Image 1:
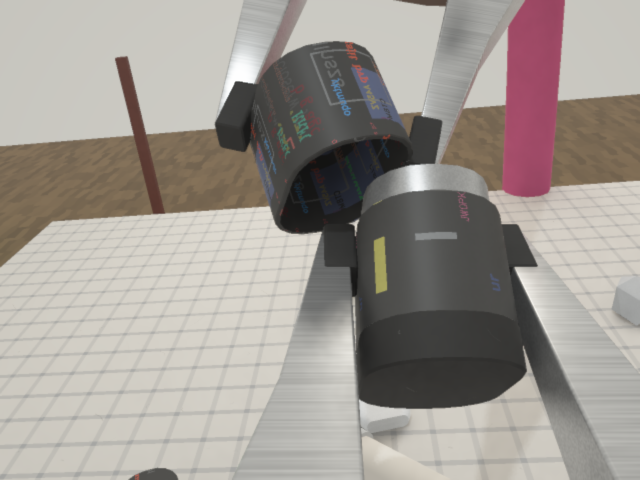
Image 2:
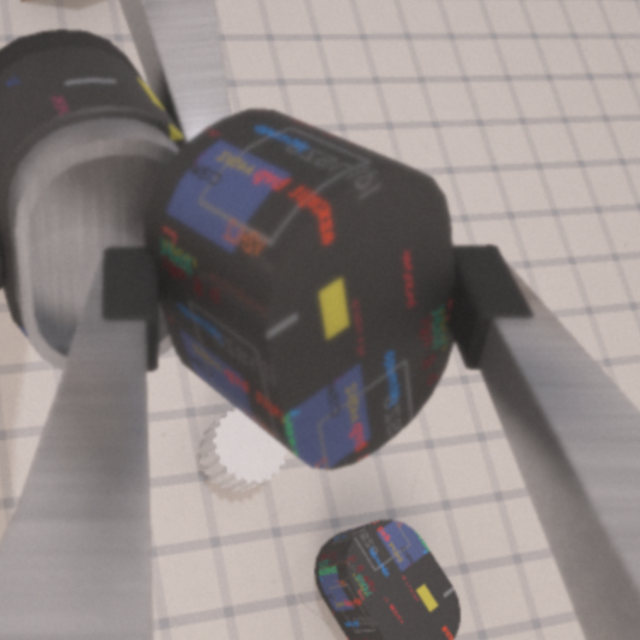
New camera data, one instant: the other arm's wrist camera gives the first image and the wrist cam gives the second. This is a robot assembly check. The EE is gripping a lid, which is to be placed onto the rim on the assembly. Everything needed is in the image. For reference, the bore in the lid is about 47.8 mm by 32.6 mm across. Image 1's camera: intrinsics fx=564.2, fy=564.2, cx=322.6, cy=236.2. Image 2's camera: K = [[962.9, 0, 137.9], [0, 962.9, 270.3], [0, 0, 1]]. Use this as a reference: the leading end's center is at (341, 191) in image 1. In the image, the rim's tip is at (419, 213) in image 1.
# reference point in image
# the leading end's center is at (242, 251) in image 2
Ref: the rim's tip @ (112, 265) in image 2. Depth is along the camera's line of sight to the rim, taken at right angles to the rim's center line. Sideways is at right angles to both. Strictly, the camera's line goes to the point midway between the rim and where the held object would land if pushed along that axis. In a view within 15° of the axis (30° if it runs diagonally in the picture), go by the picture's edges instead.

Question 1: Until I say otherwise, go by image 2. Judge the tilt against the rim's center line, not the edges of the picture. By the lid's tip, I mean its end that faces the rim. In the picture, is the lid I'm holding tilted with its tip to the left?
Yes
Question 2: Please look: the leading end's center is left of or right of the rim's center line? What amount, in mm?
21 mm right
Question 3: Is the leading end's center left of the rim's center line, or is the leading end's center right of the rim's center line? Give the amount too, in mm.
21 mm right
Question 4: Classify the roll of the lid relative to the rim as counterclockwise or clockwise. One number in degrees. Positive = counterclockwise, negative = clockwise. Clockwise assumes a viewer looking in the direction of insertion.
+14
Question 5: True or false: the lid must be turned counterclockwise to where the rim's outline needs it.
False
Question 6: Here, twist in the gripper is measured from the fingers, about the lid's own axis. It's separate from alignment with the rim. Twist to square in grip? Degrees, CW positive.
+16°
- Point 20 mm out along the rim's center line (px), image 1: (413, 154)
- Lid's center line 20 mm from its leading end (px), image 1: (319, 132)
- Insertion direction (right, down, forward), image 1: [0.00, 0.89, -0.46]
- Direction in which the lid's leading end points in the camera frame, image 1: [0.30, 0.88, -0.37]
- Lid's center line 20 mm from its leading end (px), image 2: (321, 299)
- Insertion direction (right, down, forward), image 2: [-0.26, -0.53, 0.81]
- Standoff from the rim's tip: 6 mm
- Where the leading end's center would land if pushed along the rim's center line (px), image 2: (231, 234)
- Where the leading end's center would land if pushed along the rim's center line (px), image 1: (341, 208)
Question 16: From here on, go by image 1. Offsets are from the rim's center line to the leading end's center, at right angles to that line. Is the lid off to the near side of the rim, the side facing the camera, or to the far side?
near
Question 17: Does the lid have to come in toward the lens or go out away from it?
out
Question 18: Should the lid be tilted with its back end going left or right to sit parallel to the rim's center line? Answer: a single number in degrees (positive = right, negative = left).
+17
